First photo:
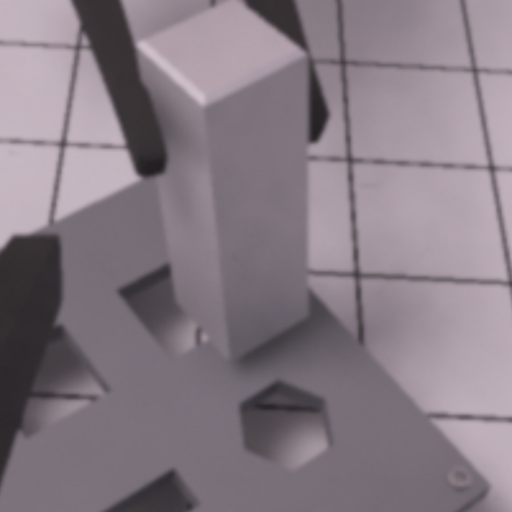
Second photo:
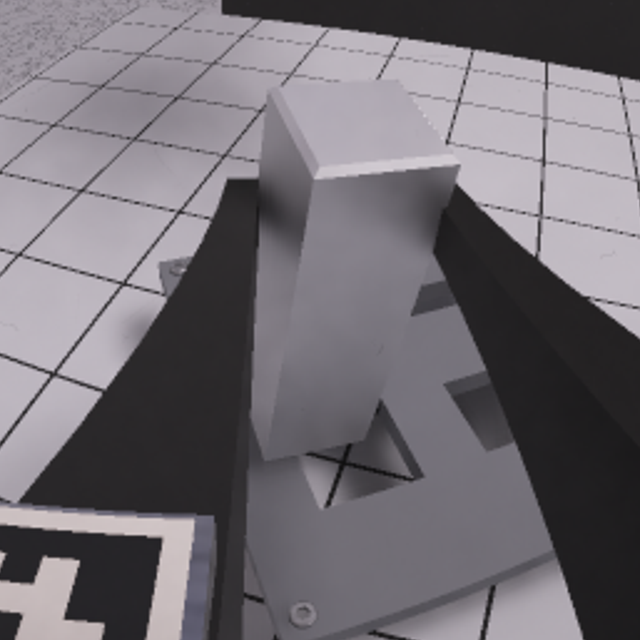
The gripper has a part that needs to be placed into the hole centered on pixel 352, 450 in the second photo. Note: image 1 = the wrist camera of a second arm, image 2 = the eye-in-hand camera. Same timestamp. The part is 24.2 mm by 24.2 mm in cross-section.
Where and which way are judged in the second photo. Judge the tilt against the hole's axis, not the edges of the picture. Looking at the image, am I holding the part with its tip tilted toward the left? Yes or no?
Yes
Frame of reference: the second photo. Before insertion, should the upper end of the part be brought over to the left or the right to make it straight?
left
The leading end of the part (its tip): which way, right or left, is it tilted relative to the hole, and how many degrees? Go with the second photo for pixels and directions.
Left, 6°
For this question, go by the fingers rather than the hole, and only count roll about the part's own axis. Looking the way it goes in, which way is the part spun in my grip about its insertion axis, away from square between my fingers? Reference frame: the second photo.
Counterclockwise
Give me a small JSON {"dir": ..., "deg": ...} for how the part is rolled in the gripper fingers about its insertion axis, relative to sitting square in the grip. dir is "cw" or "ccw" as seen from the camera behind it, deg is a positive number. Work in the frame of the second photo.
{"dir": "ccw", "deg": 16}
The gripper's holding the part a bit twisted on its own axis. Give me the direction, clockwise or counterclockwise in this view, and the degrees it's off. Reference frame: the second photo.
Counterclockwise, 16°
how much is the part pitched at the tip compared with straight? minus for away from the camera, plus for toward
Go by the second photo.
-6°
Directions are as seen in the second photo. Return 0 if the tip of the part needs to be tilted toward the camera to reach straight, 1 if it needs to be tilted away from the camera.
0
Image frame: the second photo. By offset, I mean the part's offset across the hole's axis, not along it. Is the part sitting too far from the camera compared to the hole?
Yes
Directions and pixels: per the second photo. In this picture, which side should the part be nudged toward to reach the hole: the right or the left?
It should be nudged toward the right.
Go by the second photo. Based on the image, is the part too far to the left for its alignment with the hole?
Yes
